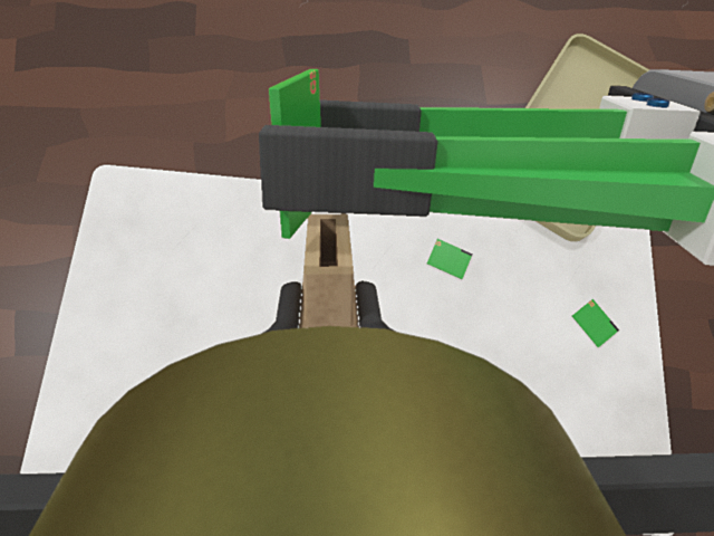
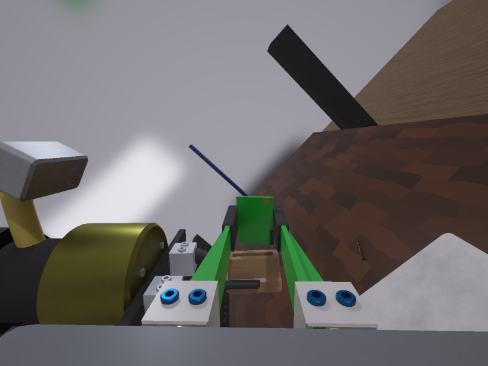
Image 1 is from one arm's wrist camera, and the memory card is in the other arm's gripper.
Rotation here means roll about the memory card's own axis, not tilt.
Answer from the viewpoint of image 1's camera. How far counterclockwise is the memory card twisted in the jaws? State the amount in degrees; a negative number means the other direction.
-14
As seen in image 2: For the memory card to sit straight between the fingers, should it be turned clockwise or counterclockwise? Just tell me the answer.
counterclockwise
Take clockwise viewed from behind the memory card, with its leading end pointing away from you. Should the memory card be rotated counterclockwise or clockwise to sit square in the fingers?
counterclockwise
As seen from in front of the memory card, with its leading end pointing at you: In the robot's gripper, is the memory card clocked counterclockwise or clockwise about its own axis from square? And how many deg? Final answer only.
14° counterclockwise
